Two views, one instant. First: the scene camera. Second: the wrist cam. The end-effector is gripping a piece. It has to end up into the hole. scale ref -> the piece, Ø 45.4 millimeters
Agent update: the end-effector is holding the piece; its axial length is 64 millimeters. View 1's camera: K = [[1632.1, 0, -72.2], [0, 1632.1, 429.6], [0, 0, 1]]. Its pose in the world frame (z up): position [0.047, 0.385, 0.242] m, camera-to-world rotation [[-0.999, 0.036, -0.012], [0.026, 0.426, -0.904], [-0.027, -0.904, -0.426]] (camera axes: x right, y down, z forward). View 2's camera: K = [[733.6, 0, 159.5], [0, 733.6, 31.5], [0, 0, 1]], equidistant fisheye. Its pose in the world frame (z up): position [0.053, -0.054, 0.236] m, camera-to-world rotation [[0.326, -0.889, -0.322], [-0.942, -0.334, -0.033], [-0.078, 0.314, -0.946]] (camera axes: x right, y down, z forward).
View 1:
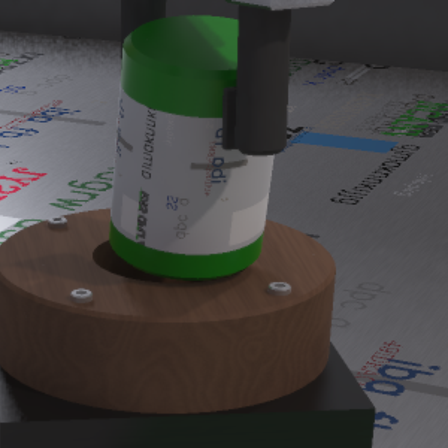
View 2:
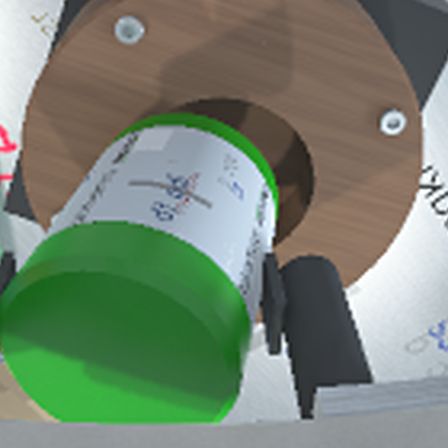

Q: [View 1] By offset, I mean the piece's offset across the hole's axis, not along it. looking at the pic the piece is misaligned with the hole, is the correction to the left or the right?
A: to the left
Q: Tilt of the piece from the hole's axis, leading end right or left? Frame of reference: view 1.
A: left
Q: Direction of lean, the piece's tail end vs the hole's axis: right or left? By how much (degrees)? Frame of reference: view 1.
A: right, 3°
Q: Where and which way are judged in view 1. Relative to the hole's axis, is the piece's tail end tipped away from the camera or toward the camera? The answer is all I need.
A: toward
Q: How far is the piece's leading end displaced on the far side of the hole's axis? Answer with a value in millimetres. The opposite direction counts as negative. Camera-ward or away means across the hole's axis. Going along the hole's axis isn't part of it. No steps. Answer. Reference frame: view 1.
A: -7.0
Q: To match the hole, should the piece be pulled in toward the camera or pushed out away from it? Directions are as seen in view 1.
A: Pushed out
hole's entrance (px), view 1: [171, 255]
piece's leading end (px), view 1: [184, 247]
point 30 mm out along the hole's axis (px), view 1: [175, 160]
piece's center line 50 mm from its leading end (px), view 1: [200, 90]
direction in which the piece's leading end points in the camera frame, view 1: [0.00, 0.83, 0.56]
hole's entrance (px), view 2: [219, 185]
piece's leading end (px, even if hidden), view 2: [186, 194]
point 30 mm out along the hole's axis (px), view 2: [218, 254]
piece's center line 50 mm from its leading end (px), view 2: [132, 318]
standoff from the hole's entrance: 5.3 mm
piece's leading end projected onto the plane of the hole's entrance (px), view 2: [187, 183]
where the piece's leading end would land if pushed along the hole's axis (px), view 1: [183, 263]
